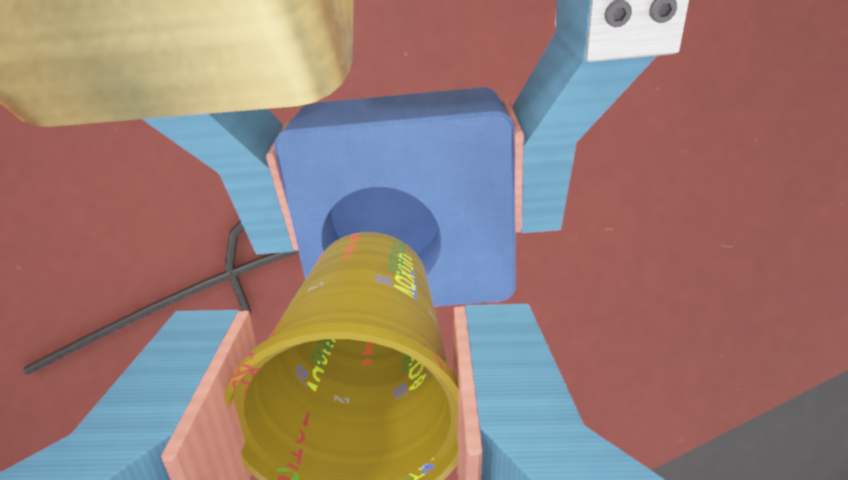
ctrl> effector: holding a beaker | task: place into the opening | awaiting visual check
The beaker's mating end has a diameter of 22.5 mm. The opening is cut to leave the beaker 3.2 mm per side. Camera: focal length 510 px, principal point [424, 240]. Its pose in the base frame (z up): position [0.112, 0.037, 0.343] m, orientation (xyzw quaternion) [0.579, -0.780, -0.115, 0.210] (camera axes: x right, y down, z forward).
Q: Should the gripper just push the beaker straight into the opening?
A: No. Move the beaker 2.8 mm away from the viewer. Then guide it straight in.

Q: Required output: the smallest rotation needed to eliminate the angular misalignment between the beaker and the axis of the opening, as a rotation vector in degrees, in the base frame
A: [0, 0, 0]

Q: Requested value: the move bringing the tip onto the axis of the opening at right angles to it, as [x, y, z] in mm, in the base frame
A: [-2.9, 0.3, -0.1]

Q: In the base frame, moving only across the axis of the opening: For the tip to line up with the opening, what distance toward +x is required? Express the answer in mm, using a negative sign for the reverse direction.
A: -2.9

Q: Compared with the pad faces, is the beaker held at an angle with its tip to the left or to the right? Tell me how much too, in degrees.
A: 0°
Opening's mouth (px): [381, 242]
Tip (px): [370, 282]
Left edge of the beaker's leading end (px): [314, 273]
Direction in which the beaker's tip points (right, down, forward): [0.00, -0.47, 0.88]
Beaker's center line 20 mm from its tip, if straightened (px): [359, 348]
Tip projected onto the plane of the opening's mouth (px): [379, 231]
